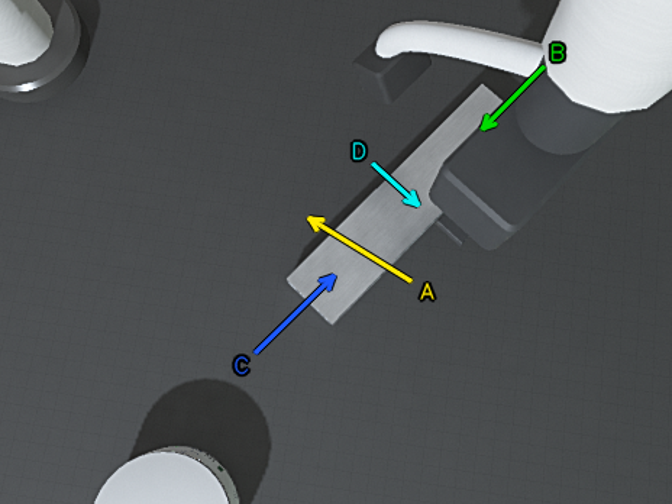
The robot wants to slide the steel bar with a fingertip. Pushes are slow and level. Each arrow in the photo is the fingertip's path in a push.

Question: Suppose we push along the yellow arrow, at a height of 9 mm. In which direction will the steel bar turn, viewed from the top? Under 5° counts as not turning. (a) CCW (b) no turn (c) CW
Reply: c
